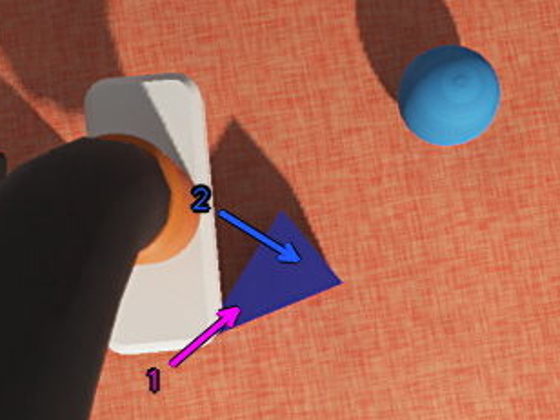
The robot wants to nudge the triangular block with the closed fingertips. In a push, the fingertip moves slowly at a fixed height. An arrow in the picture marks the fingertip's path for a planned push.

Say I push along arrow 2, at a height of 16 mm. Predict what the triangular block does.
It slides, and turns clockwise by about 45° (seen from above).
